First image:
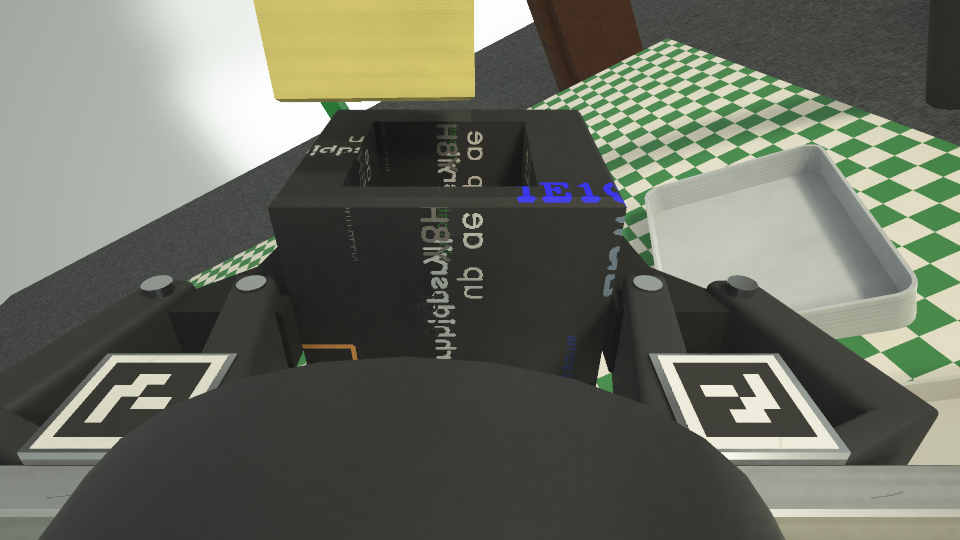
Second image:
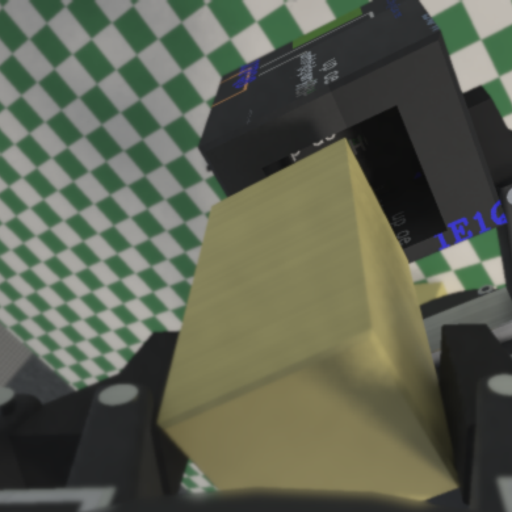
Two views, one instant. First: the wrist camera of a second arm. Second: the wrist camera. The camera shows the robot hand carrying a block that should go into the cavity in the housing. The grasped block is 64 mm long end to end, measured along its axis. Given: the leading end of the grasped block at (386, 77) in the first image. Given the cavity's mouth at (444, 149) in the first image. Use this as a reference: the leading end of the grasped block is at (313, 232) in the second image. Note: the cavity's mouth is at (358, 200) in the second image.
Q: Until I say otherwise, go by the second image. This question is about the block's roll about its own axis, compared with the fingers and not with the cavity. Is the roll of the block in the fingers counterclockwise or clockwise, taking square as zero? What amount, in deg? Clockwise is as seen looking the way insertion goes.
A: 25.3° counterclockwise
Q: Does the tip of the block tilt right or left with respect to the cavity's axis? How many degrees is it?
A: 0.0°
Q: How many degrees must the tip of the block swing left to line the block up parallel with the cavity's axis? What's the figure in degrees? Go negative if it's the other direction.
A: 0.0
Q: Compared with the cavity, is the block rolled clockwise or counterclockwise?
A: Counterclockwise
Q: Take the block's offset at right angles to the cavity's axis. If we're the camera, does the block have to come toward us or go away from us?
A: toward us
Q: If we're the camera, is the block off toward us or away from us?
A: away from us
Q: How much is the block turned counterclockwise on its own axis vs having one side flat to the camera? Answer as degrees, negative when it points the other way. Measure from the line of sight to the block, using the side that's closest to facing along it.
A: 27.0
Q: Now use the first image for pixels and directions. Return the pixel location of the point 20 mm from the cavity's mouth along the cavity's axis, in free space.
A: (440, 26)
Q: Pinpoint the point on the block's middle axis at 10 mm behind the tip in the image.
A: (380, 11)
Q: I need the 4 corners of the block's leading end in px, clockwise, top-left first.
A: (321, 59), (466, 57), (469, 100), (282, 102)
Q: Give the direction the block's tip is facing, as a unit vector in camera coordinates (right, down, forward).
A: [0.00, 0.83, 0.56]
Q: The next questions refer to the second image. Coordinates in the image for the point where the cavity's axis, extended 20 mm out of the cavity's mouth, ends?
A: (364, 243)
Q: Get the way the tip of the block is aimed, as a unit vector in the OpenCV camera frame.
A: [-0.06, -0.59, 0.80]
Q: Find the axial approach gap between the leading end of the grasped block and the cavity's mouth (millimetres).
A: 11.7
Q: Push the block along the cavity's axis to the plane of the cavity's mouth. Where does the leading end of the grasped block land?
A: (312, 207)
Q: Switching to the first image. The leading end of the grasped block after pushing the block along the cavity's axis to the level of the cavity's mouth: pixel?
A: (392, 144)
